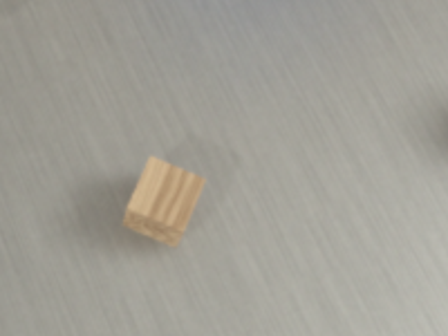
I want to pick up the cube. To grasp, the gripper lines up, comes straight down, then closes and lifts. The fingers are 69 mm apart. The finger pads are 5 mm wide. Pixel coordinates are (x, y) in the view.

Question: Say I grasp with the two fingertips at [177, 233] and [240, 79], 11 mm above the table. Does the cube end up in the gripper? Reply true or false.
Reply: false
